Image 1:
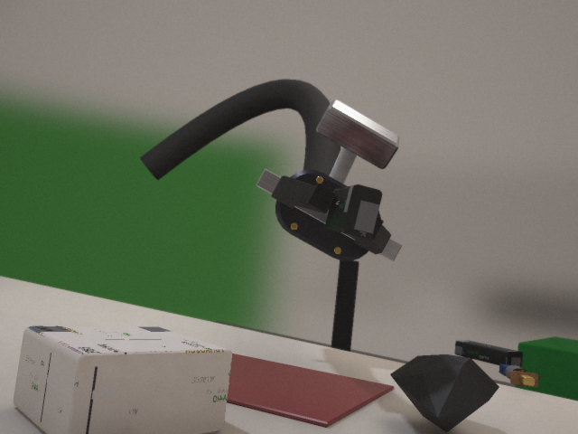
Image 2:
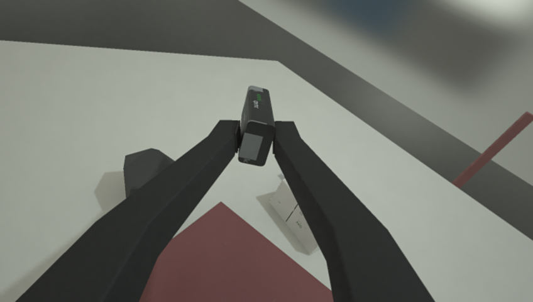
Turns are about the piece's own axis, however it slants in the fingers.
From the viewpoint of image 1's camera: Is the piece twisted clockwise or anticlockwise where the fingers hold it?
anticlockwise

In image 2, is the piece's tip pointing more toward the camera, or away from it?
away

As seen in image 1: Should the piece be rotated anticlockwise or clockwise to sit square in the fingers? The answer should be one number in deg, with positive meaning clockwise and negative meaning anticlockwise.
15

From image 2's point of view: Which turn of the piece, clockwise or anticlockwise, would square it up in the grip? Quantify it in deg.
15° anticlockwise
